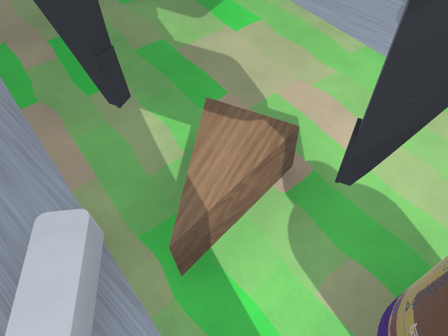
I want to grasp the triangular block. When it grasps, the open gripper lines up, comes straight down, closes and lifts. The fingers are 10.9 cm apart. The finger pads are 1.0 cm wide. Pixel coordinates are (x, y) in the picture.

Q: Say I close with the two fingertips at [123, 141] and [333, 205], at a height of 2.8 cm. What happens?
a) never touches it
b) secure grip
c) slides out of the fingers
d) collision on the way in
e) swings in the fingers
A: b
